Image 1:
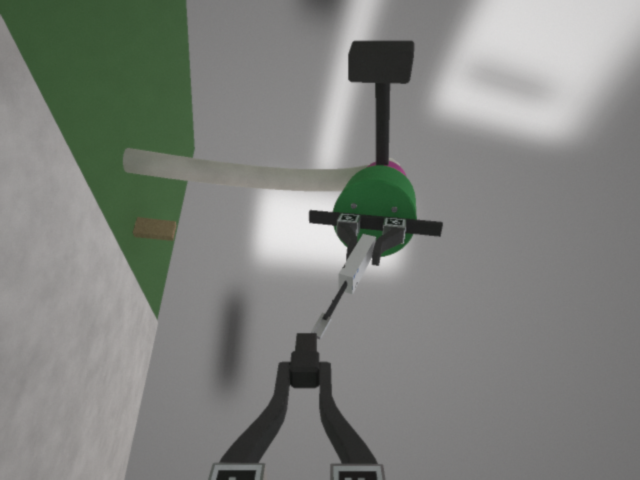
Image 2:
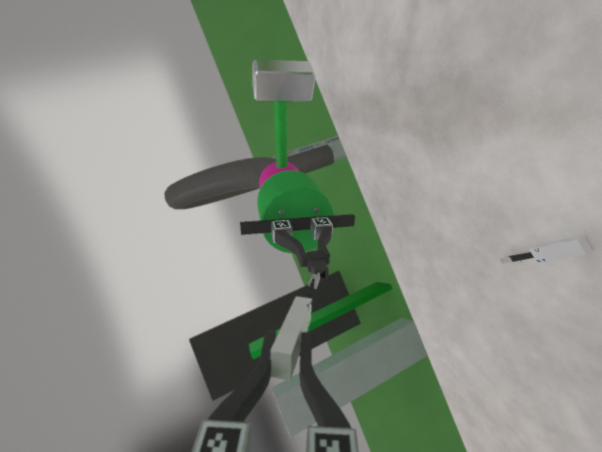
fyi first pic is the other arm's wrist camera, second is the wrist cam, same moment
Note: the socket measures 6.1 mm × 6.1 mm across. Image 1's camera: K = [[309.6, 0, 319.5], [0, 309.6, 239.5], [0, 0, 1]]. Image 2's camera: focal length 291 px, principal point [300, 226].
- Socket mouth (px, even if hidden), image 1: [306, 340]
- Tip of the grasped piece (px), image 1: [315, 336]
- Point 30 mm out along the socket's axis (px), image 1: [309, 304]
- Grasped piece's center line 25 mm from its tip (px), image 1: [334, 303]
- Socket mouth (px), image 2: [321, 275]
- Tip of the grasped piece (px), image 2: [316, 275]
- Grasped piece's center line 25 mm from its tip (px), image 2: [309, 293]
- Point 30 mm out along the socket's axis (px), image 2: [334, 303]
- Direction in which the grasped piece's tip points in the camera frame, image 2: [0.23, -0.29, 0.93]
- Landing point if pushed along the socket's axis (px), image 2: [315, 274]
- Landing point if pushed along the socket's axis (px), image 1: [315, 338]
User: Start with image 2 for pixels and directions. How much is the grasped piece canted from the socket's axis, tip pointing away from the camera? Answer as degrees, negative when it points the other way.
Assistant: 19
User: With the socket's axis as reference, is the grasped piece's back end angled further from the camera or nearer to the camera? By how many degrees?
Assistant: 19° nearer
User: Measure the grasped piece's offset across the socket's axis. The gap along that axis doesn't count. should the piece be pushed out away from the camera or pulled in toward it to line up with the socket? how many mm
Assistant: pushed out away from the camera, 2.9 mm
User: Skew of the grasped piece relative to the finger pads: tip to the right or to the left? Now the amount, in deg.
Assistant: 11° right
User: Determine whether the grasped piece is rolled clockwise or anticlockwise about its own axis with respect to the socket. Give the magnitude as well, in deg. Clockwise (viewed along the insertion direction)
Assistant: Unclear from this view: somewhere between 8° clockwise and 21° anticlockwise. I'd look again from closer, or from another side.
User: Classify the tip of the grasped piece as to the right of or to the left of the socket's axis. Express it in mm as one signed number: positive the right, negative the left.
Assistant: -3.7
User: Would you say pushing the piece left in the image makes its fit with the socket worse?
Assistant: Yes
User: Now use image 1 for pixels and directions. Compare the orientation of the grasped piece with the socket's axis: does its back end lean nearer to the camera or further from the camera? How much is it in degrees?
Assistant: 12° nearer
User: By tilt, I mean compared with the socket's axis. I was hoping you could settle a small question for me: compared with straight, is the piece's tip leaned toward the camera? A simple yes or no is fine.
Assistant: No
